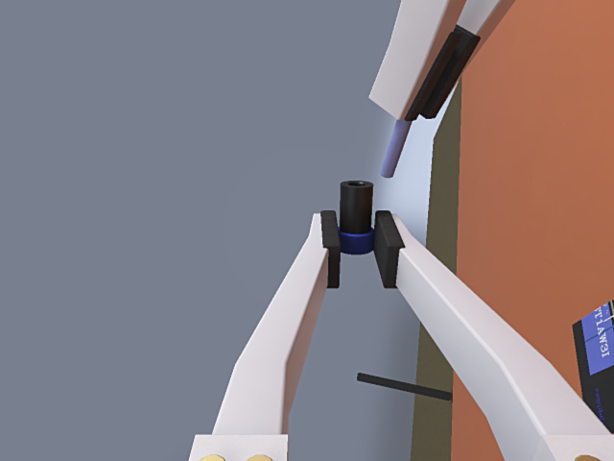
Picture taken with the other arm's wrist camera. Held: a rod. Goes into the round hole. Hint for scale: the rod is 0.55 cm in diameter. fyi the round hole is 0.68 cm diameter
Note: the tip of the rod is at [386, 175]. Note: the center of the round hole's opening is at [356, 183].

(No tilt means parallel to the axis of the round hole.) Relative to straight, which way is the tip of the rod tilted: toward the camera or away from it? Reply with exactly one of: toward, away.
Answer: away
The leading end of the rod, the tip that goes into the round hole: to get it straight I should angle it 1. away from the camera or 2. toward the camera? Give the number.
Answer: 2
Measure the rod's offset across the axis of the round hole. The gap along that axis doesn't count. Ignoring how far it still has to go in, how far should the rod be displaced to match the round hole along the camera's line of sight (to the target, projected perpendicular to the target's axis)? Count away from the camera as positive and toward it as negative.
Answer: -4.1 mm
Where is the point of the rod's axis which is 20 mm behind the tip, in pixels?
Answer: [401, 128]
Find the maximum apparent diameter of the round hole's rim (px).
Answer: 17 px
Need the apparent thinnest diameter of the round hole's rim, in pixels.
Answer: 4 px
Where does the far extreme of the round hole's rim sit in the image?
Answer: [357, 182]
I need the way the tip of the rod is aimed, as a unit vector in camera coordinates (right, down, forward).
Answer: [-0.19, 0.79, 0.58]
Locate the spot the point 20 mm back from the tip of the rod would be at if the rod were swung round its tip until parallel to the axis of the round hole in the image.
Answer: [389, 124]
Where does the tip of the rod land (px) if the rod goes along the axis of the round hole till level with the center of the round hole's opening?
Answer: [385, 182]
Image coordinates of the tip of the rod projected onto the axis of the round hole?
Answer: [357, 176]
